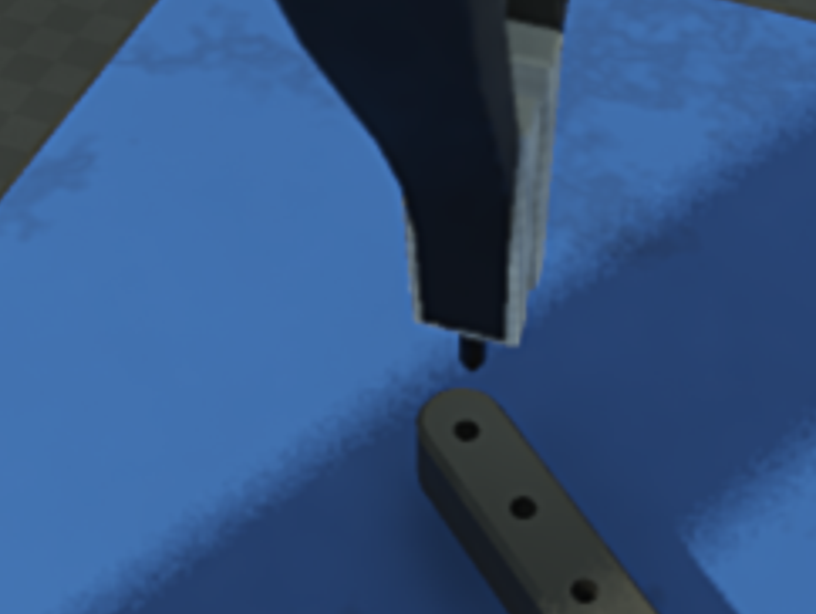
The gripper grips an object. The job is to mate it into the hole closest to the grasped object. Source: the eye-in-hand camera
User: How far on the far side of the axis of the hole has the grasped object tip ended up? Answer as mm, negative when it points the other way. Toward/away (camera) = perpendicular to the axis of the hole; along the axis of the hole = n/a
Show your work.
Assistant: Tip at (472, 367), hole at (466, 430)
Gap along the axis ≈ 20.0 mm
Pushed straight in, it lands at (468, 445)
Its miss has a component of 14.6 px towards the camera
Scale that way ≈ 4.43 px/mm
Offset = 14.6 / 4.43 = 3.3 mm
Final answer: -3.3
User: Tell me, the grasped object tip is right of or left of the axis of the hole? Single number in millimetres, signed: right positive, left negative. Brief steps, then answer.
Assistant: Tip at (472, 367), hole at (466, 430)
Gap along the axis ≈ 20.0 mm
Pushed straight in, it lands at (468, 445)
Its miss has a component of 3.2 px right
Scale that way ≈ 5.48 px/mm
Offset = 3.2 / 5.48 = 0.6 mm
Final answer: +0.6
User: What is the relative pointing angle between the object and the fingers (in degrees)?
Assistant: 0°
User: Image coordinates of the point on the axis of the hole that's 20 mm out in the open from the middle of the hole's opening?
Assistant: (469, 351)
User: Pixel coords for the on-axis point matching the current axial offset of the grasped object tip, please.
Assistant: (469, 351)
